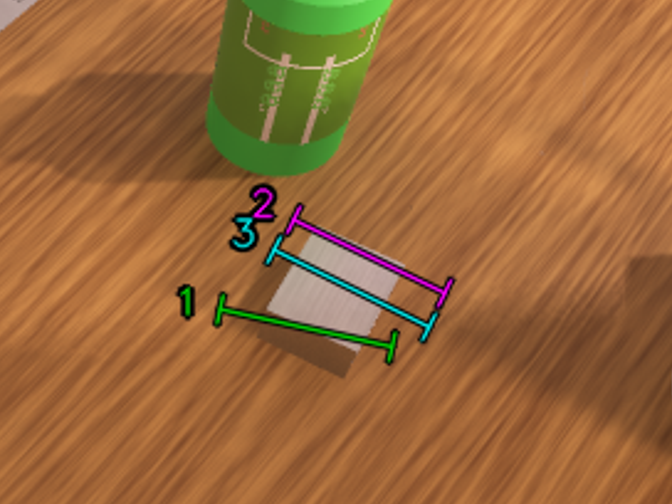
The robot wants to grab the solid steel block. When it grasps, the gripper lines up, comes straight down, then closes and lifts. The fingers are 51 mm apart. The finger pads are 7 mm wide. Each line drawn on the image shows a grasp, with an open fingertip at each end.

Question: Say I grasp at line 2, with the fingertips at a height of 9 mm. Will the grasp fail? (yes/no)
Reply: yes
